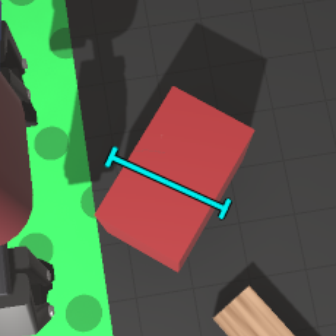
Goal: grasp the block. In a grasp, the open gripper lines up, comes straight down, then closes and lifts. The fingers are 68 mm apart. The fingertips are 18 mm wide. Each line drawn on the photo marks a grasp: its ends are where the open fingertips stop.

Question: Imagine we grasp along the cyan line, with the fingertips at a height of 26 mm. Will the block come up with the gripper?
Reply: Yes.
